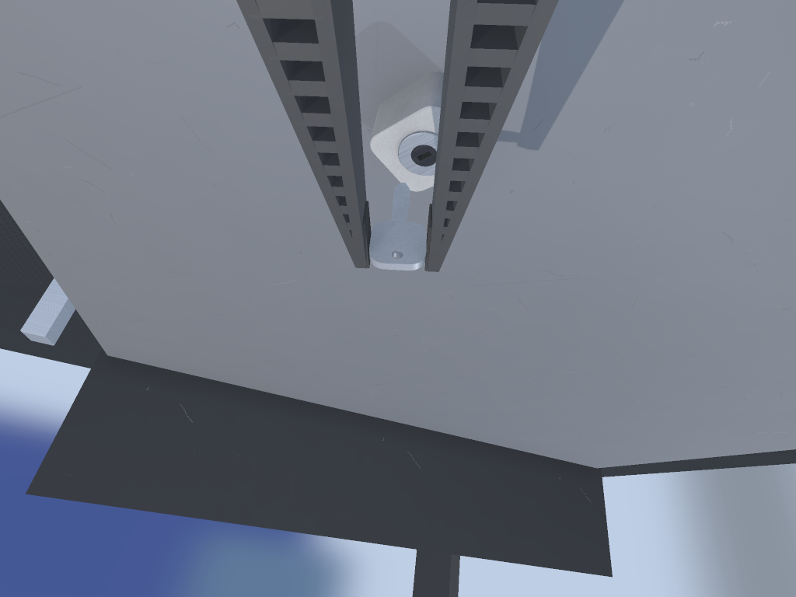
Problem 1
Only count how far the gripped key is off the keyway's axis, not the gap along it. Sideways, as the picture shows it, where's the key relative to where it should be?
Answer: Too far left

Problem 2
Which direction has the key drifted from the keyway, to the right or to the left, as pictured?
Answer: It has drifted to the left.

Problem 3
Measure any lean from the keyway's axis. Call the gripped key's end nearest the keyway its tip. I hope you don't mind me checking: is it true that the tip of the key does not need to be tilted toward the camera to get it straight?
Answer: No

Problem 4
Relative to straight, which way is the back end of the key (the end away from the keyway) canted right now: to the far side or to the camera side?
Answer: Camera side

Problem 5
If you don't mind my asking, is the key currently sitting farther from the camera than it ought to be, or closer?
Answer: closer

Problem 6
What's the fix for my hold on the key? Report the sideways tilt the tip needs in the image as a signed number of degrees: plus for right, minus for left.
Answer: 4°

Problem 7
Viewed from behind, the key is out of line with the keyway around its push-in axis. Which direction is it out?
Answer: Clockwise
